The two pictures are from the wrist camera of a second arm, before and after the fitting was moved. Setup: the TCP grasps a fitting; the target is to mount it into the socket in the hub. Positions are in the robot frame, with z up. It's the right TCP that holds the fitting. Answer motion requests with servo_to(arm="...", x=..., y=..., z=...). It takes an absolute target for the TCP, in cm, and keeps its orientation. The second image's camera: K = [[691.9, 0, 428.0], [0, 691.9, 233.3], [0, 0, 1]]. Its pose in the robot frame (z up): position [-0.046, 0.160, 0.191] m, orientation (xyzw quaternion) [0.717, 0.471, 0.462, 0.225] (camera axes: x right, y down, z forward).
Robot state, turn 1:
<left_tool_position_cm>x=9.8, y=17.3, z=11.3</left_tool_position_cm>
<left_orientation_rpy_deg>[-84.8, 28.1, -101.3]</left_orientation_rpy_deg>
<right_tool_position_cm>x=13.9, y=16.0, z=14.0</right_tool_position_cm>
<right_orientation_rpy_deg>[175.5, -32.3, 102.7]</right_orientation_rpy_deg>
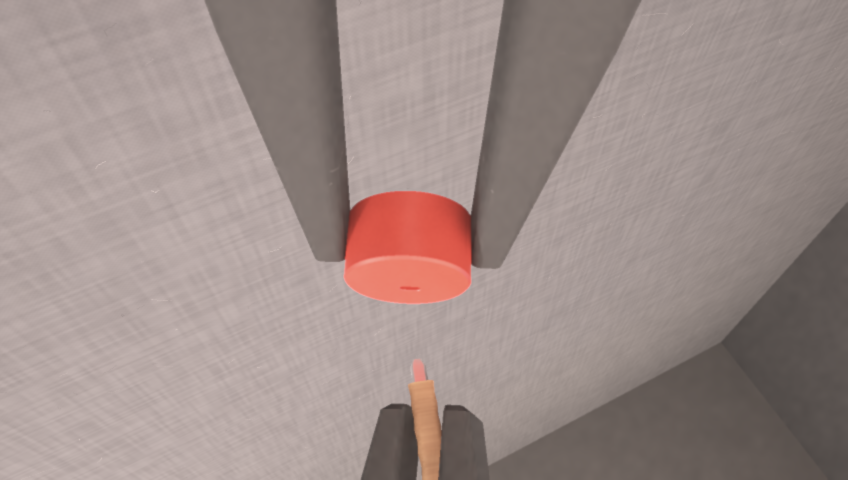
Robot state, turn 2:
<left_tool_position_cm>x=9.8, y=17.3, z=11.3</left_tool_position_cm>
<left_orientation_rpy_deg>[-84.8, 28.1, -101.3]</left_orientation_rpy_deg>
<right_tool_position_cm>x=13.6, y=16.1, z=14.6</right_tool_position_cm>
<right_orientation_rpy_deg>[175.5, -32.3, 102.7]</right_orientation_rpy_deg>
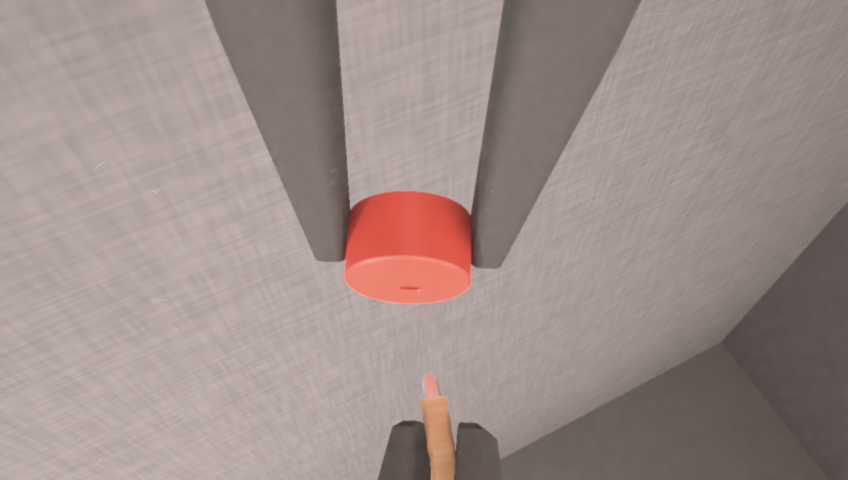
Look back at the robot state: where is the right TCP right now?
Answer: x=13.6, y=16.1, z=14.6

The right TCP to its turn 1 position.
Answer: servo_to(arm="right", x=13.9, y=16.0, z=14.0)

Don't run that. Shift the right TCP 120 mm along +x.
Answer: servo_to(arm="right", x=25.6, y=16.1, z=14.6)

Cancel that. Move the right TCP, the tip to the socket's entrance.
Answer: servo_to(arm="right", x=10.1, y=16.6, z=13.7)
